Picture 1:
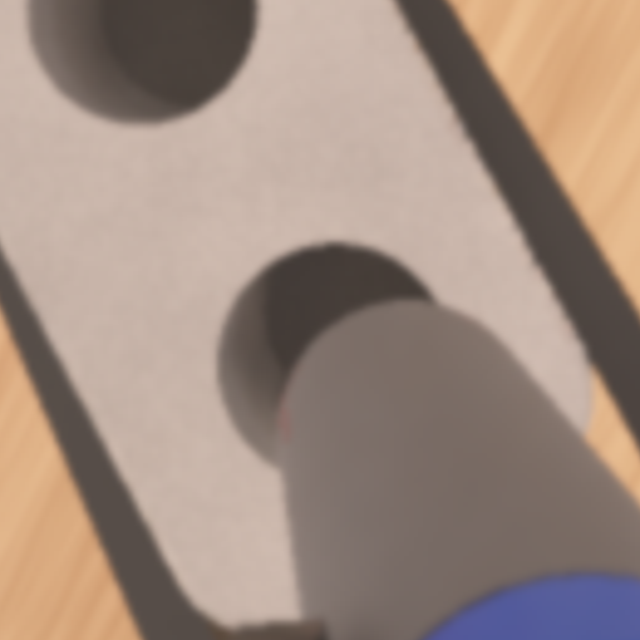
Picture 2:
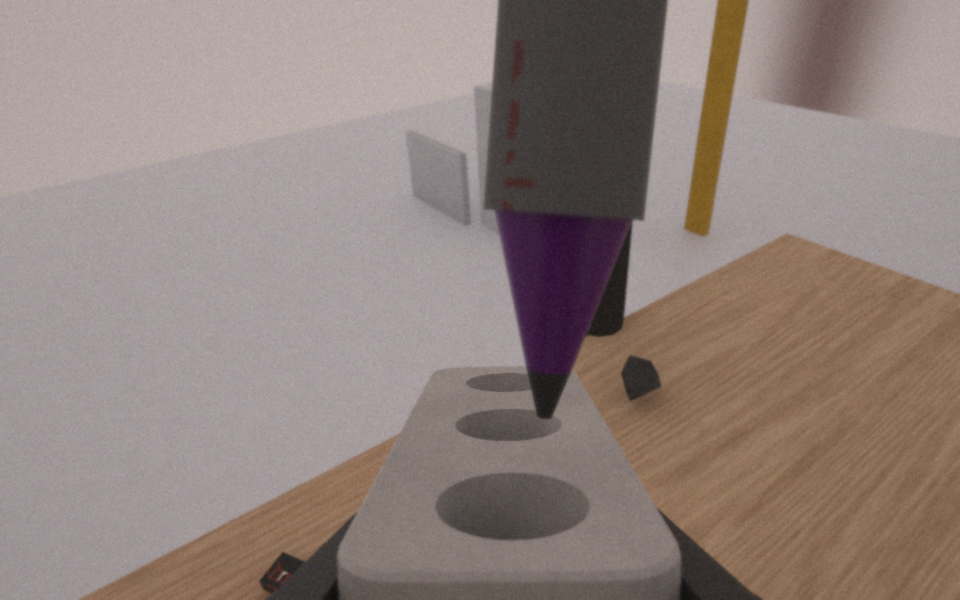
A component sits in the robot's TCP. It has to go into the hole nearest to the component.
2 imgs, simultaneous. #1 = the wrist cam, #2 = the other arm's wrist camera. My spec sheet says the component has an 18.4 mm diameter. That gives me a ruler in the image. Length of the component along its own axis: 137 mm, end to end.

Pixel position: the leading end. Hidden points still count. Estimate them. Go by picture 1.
(387, 388)
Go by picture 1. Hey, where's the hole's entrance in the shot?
(335, 362)
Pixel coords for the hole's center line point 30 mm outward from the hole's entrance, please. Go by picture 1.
(305, 414)
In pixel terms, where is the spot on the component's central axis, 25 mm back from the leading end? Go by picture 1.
(408, 435)
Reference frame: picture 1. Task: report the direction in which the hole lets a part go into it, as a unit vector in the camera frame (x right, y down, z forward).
[0.01, 0.13, 0.99]
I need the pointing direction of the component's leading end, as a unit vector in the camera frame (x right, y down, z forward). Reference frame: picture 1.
[-0.10, 0.13, 0.99]
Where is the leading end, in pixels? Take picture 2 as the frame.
(544, 416)
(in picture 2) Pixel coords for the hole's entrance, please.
(512, 502)
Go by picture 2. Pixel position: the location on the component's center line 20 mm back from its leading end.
(559, 252)
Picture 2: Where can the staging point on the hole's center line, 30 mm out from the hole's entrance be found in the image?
(507, 269)
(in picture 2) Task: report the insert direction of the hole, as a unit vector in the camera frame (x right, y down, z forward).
[0.03, 1.00, 0.08]
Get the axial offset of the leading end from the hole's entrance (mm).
12.0
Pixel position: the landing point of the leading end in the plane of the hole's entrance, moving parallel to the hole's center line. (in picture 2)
(546, 511)
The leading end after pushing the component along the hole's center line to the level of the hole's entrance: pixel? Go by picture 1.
(395, 368)
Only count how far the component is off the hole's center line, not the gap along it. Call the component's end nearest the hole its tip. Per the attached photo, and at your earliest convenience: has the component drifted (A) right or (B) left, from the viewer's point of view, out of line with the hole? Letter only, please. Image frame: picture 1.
A
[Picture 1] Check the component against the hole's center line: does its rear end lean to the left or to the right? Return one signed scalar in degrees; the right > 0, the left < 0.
+6.4
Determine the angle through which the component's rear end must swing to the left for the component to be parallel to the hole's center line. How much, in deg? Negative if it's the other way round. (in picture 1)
+6.4
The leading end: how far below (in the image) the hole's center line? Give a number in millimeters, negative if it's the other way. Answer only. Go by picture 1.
+0.5
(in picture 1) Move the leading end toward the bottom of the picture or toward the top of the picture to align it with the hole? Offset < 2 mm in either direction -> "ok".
ok
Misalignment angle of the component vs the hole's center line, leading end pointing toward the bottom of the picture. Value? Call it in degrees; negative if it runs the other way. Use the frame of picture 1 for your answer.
+0.1
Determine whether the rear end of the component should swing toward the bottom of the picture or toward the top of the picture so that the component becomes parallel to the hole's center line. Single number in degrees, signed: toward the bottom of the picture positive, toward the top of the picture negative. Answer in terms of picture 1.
+0.1
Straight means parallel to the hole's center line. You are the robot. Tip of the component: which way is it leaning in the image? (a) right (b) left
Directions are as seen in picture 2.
b
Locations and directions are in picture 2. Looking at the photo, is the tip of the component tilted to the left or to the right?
To the left.
